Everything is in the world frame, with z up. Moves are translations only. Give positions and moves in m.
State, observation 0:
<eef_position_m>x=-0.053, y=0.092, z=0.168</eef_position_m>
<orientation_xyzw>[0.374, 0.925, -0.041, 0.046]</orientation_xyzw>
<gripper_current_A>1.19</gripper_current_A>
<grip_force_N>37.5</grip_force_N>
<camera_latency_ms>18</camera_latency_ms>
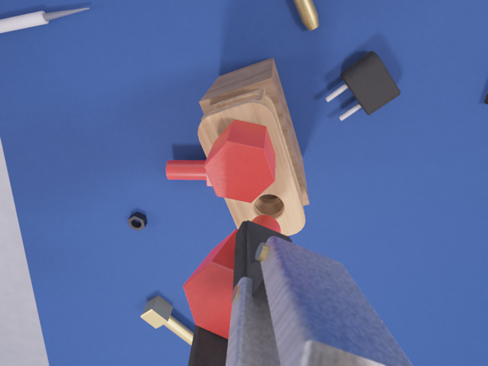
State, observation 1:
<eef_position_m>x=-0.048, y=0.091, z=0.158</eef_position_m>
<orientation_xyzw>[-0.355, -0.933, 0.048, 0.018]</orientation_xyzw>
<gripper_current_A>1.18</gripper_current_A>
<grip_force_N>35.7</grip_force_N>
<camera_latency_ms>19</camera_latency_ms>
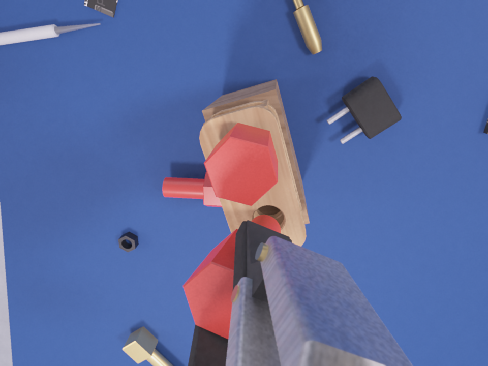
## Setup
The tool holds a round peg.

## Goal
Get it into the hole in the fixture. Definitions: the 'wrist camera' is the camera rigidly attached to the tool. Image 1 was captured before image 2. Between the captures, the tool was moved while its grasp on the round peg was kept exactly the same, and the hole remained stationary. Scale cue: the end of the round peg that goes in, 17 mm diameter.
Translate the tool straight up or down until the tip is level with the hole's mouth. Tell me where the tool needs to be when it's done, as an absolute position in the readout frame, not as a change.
x=-0.048, y=0.091, z=0.149

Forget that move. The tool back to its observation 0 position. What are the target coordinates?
x=-0.053, y=0.092, z=0.168

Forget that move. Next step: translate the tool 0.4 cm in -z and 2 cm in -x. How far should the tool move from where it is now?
x=-0.020, y=0.000, z=-0.004
